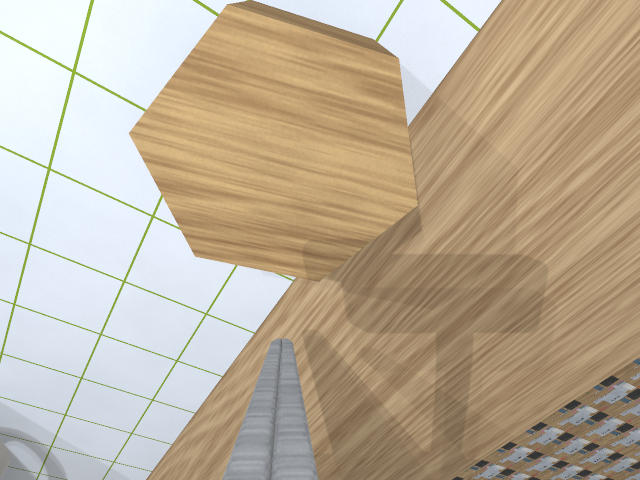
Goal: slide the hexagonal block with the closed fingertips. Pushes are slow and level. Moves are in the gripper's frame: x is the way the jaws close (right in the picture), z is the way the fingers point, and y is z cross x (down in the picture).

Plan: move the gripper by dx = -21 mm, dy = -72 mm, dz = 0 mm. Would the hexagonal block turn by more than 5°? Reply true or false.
true

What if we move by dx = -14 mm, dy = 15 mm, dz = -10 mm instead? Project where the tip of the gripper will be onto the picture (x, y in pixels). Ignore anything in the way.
[246, 390]

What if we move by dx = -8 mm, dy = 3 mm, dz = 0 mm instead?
[260, 348]

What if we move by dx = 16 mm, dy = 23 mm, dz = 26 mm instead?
[320, 333]

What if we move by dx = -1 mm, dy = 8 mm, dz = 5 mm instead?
[280, 346]

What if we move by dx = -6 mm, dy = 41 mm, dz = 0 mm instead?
[272, 406]
